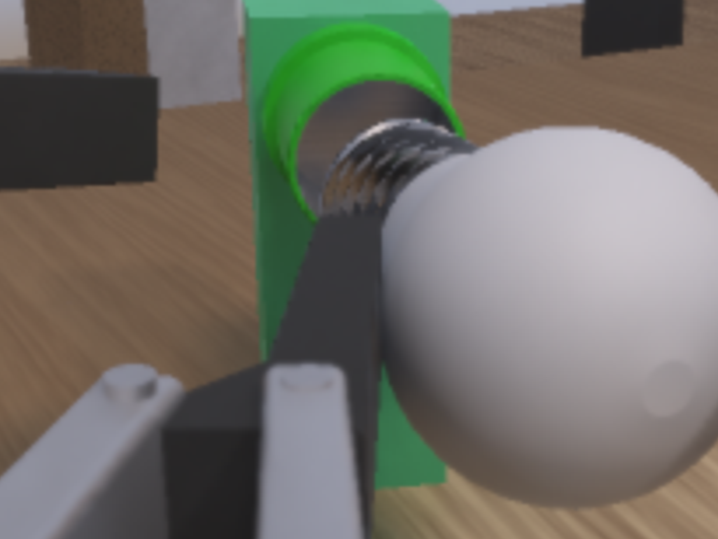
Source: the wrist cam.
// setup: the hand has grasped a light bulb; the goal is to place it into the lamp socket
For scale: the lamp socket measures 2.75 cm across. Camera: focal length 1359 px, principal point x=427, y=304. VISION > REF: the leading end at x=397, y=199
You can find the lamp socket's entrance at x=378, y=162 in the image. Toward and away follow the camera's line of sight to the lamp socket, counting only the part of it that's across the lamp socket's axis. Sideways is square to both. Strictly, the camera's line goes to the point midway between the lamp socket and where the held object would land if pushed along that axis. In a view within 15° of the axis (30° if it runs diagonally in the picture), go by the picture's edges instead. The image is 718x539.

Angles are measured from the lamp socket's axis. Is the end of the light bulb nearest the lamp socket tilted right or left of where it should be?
left
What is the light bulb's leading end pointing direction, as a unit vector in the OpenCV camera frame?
[-0.38, -0.32, 0.87]
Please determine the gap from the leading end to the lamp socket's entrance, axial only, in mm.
20.0
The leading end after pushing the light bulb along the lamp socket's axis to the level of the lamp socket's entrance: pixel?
x=378, y=163
